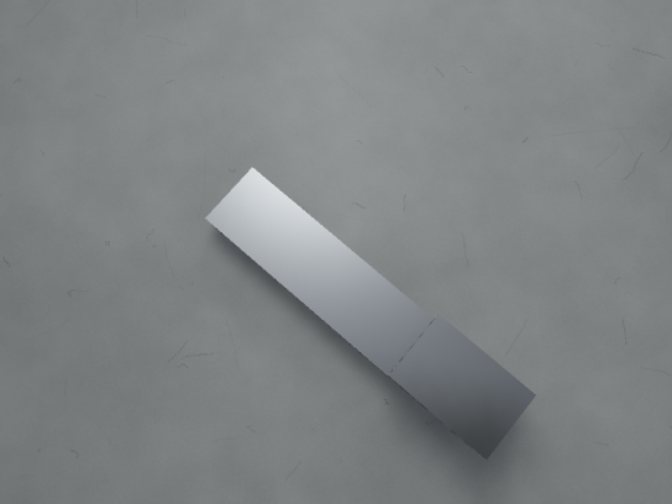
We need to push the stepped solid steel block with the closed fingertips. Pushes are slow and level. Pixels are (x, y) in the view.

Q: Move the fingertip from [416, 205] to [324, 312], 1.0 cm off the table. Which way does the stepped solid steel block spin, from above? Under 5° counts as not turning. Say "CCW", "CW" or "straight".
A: CCW
